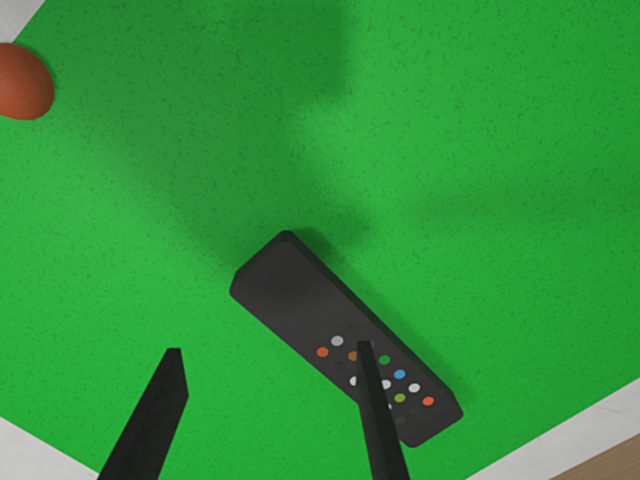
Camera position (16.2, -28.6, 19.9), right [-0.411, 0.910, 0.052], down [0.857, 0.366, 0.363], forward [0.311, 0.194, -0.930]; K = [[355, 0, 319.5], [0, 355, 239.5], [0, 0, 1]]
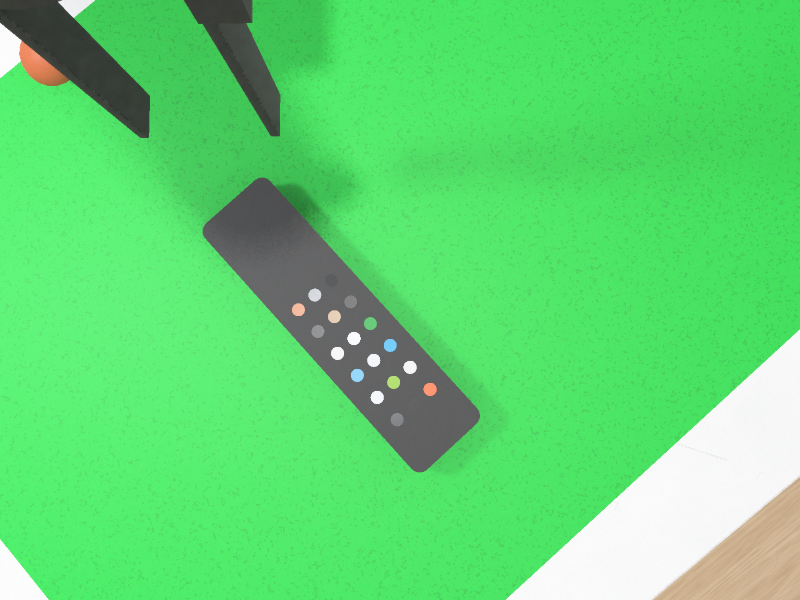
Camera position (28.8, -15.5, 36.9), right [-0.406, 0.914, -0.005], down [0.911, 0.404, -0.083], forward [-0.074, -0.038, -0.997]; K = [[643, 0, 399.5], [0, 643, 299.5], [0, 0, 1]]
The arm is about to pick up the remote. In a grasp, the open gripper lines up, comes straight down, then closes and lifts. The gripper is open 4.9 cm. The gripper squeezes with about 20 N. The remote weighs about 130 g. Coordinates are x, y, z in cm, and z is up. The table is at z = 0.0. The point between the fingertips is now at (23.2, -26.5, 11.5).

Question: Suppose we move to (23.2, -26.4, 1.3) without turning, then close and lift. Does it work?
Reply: No

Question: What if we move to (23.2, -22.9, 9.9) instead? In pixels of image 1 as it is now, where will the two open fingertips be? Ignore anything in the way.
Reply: (302, 368) and (439, 363)

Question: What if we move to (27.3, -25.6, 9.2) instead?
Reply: (196, 413) and (321, 407)

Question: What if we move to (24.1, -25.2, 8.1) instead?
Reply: (236, 336) and (361, 332)
